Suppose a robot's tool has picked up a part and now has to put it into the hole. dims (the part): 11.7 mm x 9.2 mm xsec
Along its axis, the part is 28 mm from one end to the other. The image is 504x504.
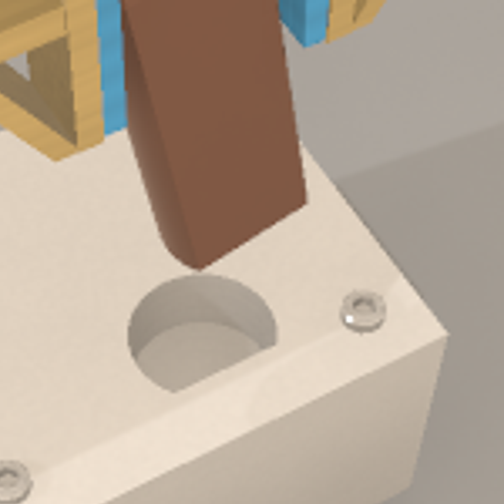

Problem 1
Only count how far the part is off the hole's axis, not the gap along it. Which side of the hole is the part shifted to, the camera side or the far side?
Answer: The camera side, 2.7 mm.
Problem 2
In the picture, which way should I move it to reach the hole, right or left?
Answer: left
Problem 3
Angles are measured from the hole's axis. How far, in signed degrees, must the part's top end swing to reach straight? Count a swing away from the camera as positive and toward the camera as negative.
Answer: +6.5°
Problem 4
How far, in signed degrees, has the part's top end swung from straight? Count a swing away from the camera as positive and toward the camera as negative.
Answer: -6.5°
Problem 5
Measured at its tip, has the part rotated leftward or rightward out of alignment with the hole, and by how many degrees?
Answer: Rightward, 9.7°
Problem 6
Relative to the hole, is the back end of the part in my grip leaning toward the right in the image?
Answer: No
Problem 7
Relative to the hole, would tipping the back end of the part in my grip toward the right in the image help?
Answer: Yes
